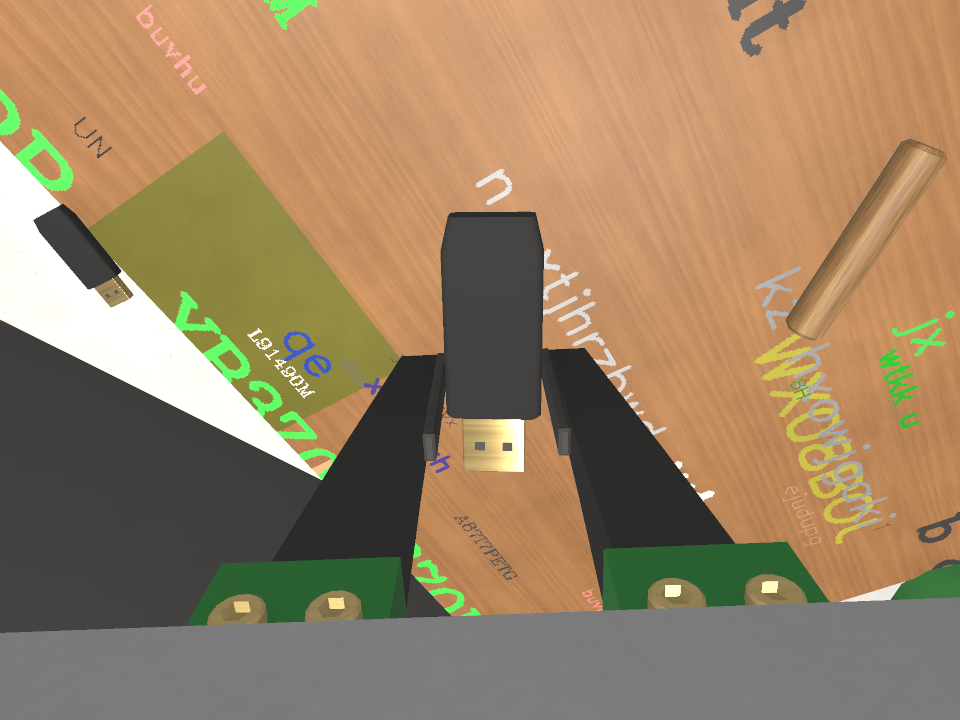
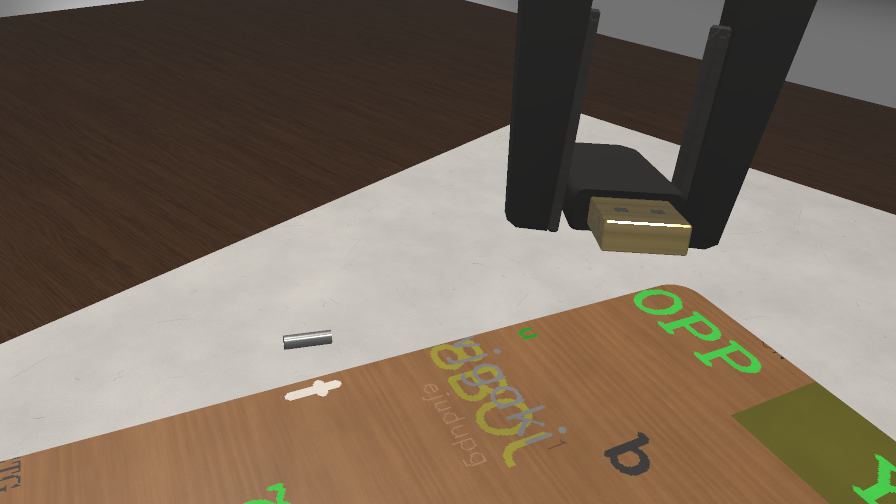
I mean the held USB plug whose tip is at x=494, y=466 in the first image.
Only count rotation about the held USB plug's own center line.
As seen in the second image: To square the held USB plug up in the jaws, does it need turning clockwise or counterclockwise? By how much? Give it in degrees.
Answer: 4° clockwise
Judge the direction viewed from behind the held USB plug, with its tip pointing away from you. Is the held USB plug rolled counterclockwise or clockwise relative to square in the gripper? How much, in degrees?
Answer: 4° clockwise
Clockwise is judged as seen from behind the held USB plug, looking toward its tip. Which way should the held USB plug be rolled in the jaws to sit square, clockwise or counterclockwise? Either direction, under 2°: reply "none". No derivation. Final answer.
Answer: Counterclockwise
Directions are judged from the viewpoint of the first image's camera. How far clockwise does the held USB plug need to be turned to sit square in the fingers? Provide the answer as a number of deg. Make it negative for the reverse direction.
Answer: -4
